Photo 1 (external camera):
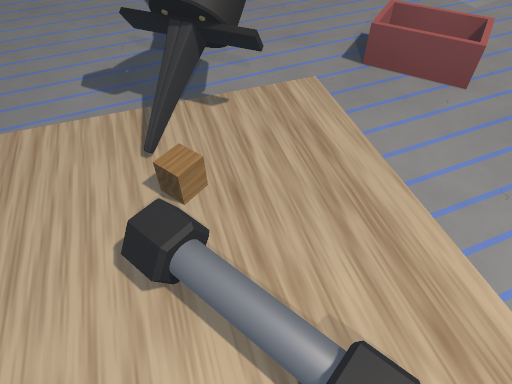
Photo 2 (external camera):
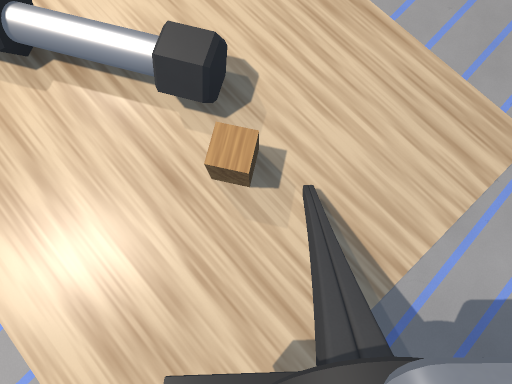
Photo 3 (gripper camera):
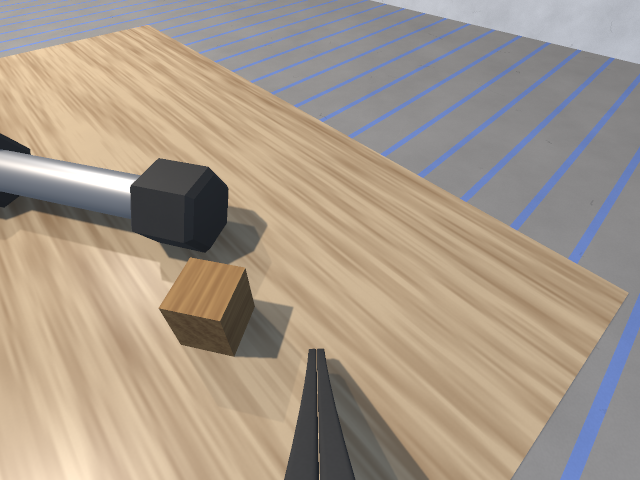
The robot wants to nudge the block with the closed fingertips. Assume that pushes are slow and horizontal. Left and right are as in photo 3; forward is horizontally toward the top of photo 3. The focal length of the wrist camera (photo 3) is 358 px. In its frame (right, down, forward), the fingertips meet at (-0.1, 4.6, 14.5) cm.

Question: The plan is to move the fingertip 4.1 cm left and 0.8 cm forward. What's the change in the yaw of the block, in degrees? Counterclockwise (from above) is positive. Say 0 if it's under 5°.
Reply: -22
